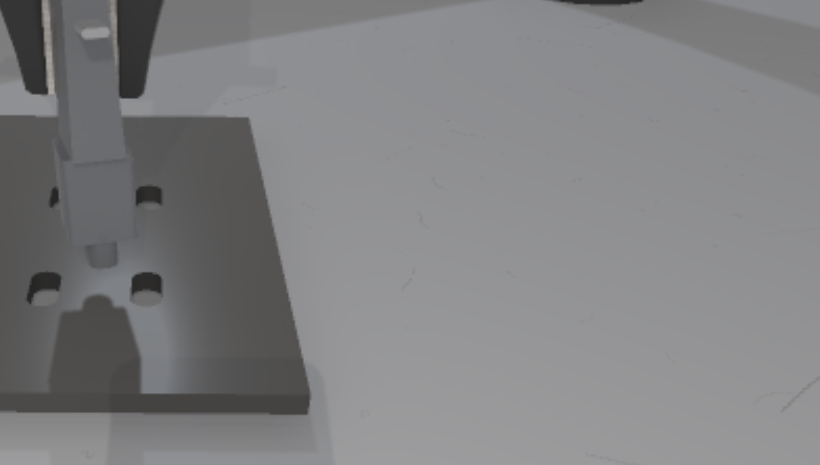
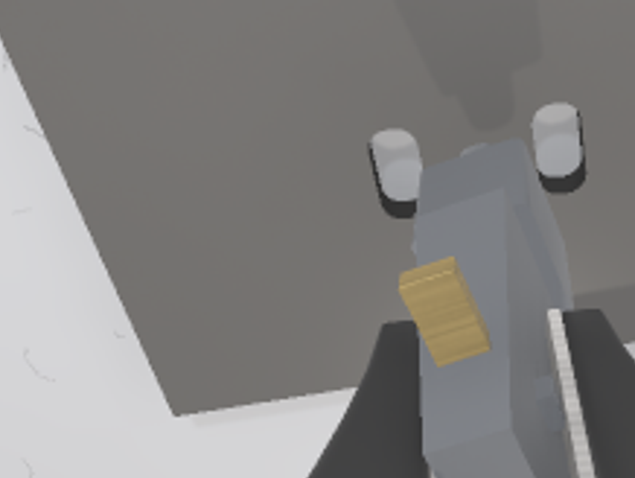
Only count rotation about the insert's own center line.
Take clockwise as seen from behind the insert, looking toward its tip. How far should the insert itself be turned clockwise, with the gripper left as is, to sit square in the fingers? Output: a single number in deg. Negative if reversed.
19.2

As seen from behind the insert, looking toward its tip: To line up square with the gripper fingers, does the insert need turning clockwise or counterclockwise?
clockwise
